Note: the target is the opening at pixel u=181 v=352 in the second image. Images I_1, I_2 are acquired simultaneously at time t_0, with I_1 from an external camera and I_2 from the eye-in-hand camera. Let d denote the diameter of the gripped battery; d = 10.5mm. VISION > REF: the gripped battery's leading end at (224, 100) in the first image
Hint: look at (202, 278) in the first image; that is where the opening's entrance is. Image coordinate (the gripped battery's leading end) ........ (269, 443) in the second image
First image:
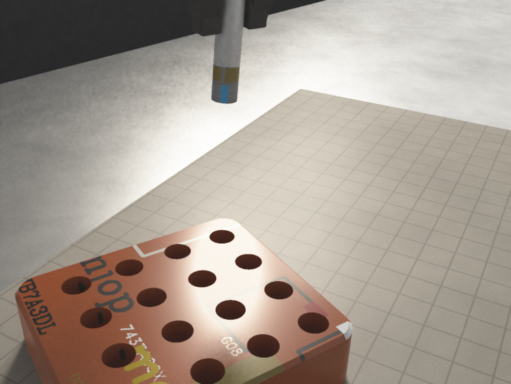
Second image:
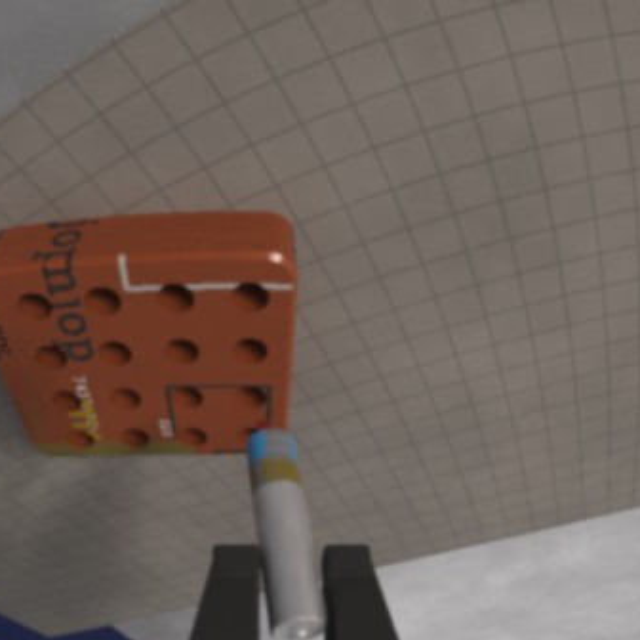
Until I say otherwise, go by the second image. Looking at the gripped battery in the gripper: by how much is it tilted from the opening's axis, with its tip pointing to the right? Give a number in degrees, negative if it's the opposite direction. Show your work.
Tip at (269, 443)
30 mm back along its center line: (288, 563)
If it were straight, that would be at (269, 568)
The difference has a component of 17.3 px to the right
At about 5.26 px/mm, that's 17.3 / 5.26 = 3.3 mm
Its rear end leans asin(3.3 / 30) = 6° that way, so its tip points to the left
Answer: -6
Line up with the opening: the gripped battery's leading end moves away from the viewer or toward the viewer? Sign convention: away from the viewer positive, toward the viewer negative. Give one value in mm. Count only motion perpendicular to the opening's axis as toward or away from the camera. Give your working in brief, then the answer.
The second image: tip at (269, 443), opening at (181, 352)
The first image: tip at (224, 100), opening at (202, 278)
Let g be the gap along the axis, d the offset away from the second image's camera, and s the offset to the right in the second image
s ≈ 24.0 mm
In the second image it looks 17.2 mm out along the axis: 0.68 g + 0.73 d - 0.07 s = 17.2
In the first image it looks 69.8 mm out along the axis: 0.79 g - 0.56 d + 0.23 s = 69.8
Solving: g = 60.0 mm, d = -30.1 mm
Answer: 30.1
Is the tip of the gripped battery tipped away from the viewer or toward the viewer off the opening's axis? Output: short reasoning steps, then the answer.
Tip at (269, 443)
30 mm back along its center line: (288, 563)
If it were straight, that would be at (269, 568)
The difference has a component of 4.8 px toward the viewer
At about 2.49 px/mm, that's 4.8 / 2.49 = 1.9 mm
Its rear end leans asin(1.9 / 30) = 4° that way, so its tip points away from the viewer
Answer: away
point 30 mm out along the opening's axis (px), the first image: (200, 213)
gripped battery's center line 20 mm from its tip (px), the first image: (227, 50)
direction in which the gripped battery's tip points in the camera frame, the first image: [-0.09, 0.92, 0.39]
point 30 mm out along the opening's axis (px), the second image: (172, 424)
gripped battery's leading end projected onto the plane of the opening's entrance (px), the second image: (268, 280)
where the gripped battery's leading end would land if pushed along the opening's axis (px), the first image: (224, 226)
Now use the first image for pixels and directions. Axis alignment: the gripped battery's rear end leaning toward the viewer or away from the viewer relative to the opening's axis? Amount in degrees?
away, 6°
